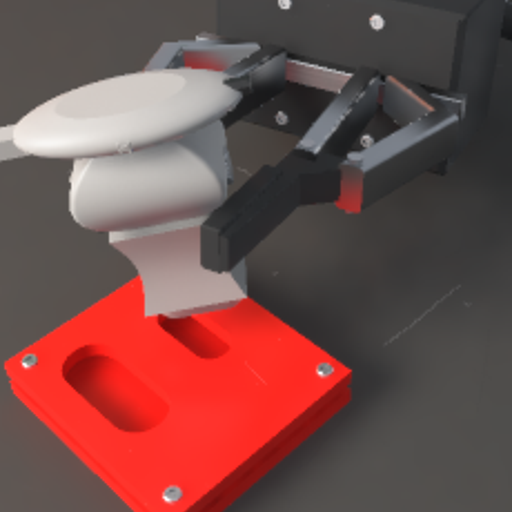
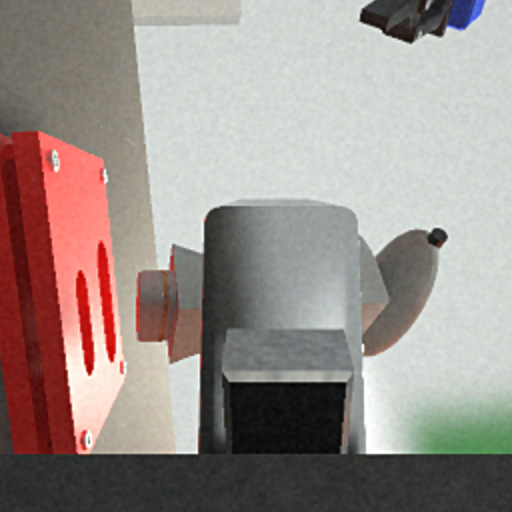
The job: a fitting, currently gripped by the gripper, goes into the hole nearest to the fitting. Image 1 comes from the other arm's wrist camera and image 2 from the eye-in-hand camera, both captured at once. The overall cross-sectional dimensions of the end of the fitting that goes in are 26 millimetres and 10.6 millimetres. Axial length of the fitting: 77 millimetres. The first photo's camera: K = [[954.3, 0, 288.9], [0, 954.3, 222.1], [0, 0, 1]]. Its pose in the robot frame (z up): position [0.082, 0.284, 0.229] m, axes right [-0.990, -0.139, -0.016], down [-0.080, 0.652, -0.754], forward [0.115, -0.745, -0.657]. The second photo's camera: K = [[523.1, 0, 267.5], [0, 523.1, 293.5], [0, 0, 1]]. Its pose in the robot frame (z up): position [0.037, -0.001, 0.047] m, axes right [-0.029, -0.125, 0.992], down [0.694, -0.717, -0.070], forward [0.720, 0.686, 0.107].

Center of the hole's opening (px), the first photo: (193, 330)
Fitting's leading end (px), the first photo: (202, 300)
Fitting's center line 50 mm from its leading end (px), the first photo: (153, 178)
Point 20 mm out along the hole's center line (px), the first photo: (188, 283)
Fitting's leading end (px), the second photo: (137, 308)
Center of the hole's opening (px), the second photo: (85, 323)
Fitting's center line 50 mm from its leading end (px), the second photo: (317, 301)
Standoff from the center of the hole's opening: 13.9 mm
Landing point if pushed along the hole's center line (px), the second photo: (82, 312)
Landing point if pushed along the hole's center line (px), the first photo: (206, 332)

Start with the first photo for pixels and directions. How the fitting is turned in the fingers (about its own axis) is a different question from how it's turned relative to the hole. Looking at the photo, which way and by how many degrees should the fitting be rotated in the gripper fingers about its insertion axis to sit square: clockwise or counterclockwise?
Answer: clockwise, 31°

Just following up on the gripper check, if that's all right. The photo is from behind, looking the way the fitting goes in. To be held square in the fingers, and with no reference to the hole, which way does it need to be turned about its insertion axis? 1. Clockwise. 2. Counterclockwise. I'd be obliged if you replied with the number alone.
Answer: 1

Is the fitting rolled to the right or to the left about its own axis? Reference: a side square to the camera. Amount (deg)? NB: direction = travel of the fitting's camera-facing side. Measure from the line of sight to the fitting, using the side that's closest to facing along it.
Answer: Left, 16°

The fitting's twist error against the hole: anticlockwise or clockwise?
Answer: The twist error is anticlockwise.

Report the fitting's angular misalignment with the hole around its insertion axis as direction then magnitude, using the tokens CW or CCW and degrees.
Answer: CCW 48

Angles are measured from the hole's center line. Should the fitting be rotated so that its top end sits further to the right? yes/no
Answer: yes

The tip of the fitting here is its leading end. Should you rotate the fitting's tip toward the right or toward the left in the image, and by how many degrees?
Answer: Toward the left, 11°

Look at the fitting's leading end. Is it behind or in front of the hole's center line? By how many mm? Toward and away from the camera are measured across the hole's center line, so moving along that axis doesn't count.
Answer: In front, 1.5 mm

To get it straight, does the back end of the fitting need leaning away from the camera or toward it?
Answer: Away from the camera

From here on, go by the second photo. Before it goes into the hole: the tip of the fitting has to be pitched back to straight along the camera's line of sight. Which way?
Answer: Away from the lens

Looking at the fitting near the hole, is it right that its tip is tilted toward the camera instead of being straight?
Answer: Yes

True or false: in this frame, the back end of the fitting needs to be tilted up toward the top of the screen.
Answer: True

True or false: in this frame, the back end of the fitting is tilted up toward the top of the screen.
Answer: False
